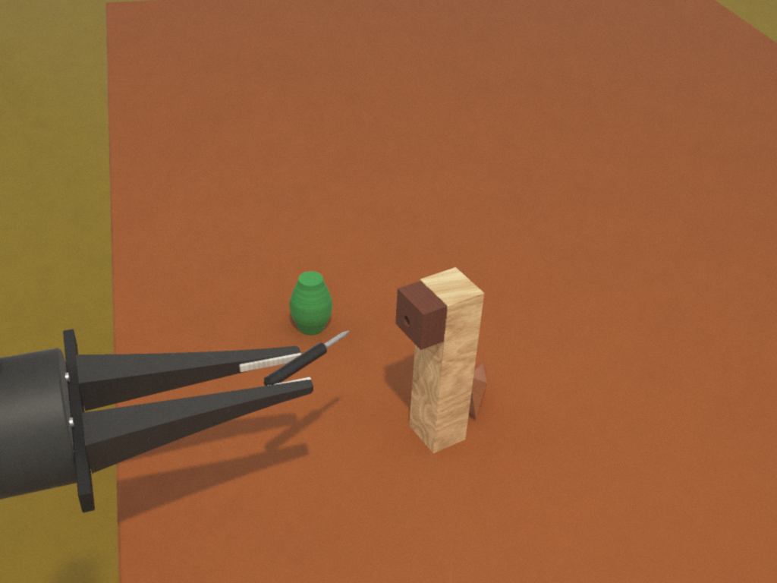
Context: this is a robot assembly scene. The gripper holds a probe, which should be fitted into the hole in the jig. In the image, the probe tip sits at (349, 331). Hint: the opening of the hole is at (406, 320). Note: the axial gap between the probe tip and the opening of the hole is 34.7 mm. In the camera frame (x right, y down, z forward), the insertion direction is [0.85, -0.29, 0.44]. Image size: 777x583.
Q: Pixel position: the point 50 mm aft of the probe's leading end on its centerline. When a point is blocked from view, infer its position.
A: (287, 370)
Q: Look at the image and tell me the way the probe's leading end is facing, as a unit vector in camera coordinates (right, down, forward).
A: [0.67, -0.42, 0.62]
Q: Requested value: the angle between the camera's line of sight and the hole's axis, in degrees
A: 64°
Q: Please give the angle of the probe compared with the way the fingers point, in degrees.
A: 30°
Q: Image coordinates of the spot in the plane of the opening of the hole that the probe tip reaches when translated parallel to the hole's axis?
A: (398, 313)
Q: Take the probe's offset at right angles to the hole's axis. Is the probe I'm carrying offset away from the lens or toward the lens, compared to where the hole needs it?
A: It's offset away from the lens.
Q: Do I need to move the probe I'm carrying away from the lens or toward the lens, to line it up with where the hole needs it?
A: I need to move it toward the lens.
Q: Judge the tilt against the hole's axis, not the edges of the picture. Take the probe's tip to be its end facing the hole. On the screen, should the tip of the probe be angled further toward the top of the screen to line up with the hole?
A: No
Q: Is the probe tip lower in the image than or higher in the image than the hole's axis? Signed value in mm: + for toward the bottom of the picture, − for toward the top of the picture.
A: -6
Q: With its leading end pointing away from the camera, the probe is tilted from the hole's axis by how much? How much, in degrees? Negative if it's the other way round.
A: 13
